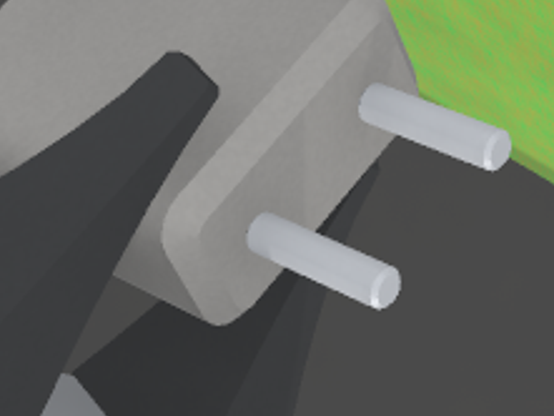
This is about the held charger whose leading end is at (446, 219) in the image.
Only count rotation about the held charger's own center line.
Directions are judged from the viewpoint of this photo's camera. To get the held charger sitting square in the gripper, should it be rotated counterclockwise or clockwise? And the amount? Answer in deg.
Counterclockwise, 27°
